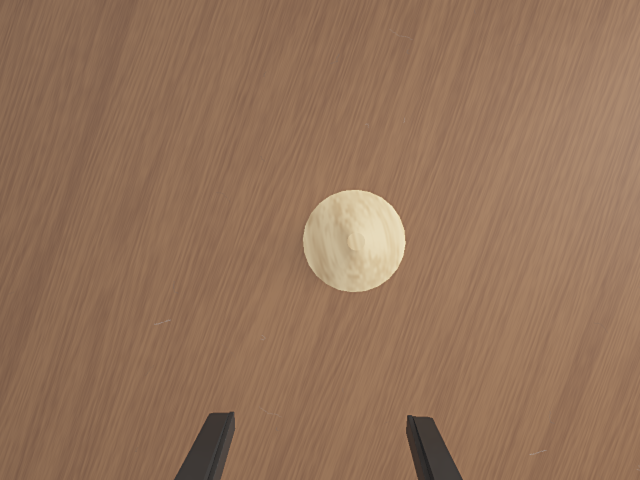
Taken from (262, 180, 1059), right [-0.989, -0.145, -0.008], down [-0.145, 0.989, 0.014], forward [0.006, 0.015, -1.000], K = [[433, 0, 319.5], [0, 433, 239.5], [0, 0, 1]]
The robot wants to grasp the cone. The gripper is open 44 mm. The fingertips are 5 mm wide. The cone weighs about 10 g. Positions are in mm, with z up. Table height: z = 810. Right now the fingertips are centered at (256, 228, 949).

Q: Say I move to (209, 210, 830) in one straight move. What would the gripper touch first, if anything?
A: Nothing

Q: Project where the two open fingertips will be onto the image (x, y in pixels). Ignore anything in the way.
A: (373, 303) and (456, 304)
